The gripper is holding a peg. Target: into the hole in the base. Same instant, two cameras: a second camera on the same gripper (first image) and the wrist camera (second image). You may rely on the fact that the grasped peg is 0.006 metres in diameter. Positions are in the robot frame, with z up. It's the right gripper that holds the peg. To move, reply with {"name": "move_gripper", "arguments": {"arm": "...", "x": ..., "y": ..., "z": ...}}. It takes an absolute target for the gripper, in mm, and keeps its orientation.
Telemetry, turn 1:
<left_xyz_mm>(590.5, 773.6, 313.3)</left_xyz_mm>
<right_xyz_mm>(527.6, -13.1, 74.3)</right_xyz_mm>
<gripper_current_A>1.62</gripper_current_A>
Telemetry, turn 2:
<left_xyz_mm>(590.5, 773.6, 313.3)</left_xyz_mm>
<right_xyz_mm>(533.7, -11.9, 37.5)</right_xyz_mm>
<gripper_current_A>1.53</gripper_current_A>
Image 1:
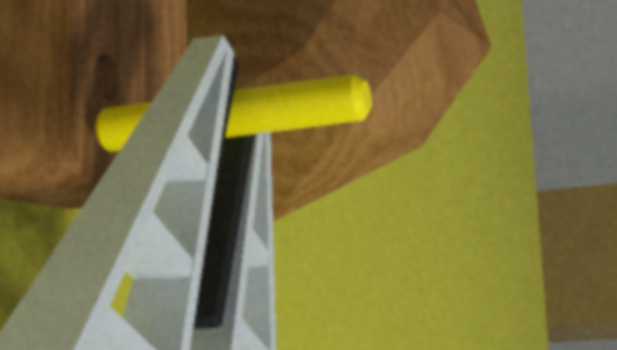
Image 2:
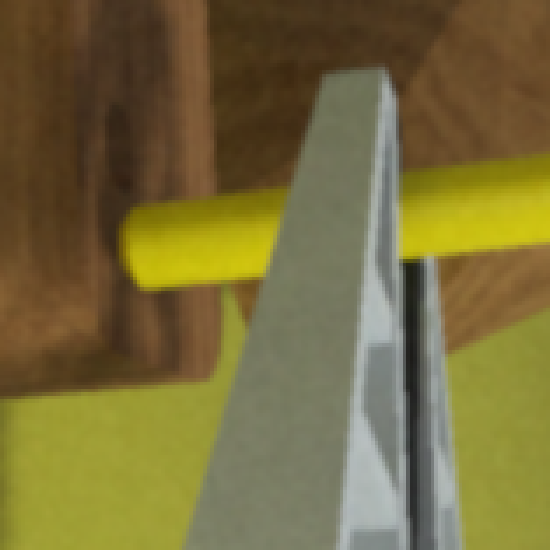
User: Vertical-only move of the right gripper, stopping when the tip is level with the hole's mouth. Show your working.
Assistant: Now at (533.7, -11.9, 37.5)
Move by (0.0, 0.0, -1.6)
x: 533.7 + 0.0 = 533.7
y: -11.9 + 0.0 = -11.9
z: 37.5 - 1.6 = 35.9
Answer: {"name": "move_gripper", "arguments": {"arm": "right", "x": 533.7, "y": -11.9, "z": 35.9}}
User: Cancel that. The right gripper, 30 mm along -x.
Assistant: {"name": "move_gripper", "arguments": {"arm": "right", "x": 503.7, "y": -11.9, "z": 37.5}}
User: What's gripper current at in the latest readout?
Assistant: 1.53 A
